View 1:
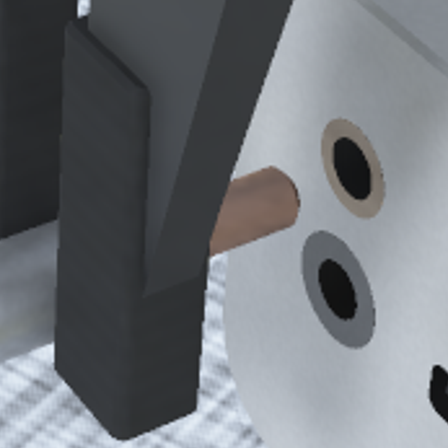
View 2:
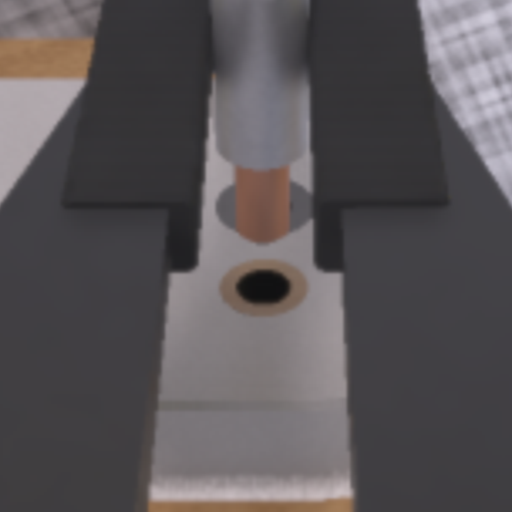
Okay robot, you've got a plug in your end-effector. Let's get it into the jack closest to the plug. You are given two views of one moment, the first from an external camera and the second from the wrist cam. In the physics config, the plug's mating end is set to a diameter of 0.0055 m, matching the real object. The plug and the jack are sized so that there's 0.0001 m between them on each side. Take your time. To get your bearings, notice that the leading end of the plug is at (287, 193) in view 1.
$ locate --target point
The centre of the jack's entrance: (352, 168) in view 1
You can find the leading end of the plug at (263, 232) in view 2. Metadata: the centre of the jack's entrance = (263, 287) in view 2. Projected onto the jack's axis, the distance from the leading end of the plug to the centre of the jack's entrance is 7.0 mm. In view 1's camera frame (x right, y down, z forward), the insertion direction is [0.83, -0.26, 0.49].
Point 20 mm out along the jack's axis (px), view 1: (159, 241)
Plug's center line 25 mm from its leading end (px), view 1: (34, 288)
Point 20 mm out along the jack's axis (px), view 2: (261, 125)
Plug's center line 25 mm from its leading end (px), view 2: (260, 18)
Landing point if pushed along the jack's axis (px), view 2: (263, 287)
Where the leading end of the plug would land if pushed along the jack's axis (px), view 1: (352, 169)
